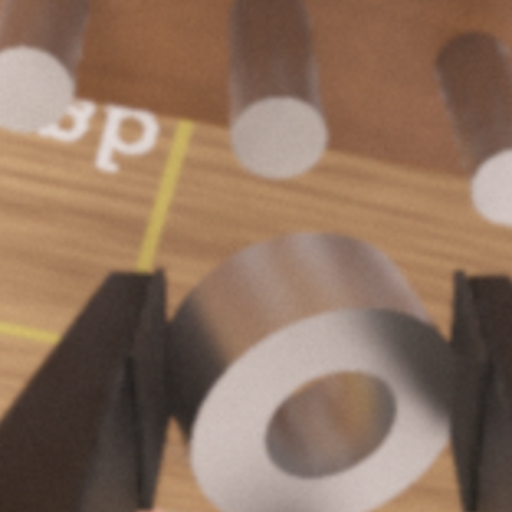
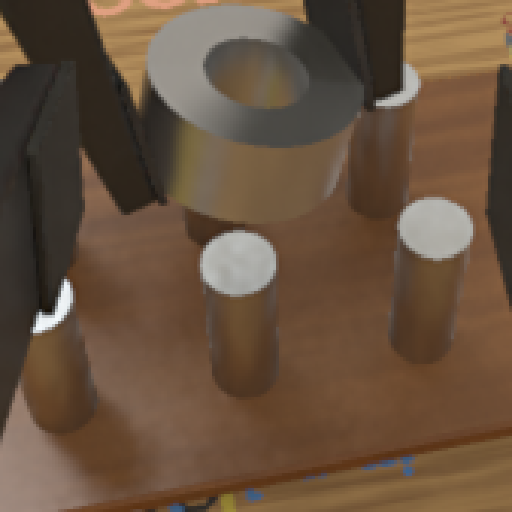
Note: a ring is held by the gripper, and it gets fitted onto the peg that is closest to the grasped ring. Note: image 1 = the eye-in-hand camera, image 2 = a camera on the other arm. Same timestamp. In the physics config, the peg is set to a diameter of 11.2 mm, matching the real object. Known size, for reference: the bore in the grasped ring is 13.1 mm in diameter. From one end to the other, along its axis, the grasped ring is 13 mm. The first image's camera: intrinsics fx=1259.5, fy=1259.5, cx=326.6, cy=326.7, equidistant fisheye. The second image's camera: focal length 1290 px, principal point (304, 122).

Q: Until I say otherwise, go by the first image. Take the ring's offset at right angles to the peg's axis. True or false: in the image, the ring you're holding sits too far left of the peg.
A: True
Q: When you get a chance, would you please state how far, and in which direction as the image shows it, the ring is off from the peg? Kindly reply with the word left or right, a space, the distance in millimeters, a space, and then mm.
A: left 1.0 mm
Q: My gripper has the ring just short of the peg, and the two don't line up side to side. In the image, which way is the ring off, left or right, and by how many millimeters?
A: Left, 1.0 mm
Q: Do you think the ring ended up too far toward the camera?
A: No
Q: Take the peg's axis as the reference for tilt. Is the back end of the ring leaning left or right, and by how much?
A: Right, 15°
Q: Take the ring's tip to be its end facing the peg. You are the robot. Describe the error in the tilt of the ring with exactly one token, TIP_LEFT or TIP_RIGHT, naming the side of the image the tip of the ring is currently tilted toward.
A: TIP_LEFT
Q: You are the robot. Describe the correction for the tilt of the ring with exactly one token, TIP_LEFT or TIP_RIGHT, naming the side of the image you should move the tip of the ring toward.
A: TIP_RIGHT
